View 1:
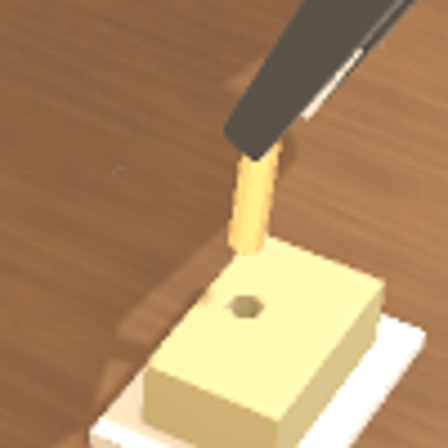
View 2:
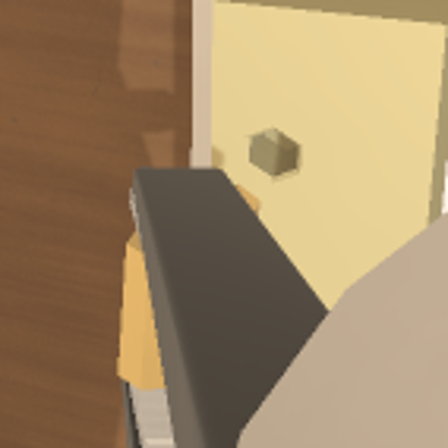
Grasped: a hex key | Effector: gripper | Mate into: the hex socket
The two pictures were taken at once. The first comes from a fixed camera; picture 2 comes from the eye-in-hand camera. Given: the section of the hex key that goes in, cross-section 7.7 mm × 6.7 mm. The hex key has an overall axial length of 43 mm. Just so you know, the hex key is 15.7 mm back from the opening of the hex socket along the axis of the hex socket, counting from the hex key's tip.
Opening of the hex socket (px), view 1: x=245, y=304
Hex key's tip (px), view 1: x=245, y=246
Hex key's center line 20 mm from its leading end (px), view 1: x=257, y=169
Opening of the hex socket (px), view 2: x=272, y=155
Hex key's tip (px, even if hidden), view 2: x=236, y=207
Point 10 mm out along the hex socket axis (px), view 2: x=254, y=188
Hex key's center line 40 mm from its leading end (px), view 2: x=150, y=348
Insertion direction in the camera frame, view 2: [0.42, -0.47, 0.77]
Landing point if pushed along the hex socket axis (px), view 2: x=265, y=154
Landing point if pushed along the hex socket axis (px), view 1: x=240, y=302
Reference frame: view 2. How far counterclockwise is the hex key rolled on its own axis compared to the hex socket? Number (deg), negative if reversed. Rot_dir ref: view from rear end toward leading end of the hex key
-3
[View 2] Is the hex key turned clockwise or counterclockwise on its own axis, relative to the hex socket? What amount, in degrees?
Clockwise, 3°
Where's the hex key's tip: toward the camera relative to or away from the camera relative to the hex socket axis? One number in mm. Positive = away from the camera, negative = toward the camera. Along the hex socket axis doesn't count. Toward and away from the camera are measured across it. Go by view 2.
0.4
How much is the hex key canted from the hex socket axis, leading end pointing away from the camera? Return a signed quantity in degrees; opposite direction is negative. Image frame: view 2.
6
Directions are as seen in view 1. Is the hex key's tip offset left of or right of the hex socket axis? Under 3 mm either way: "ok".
ok
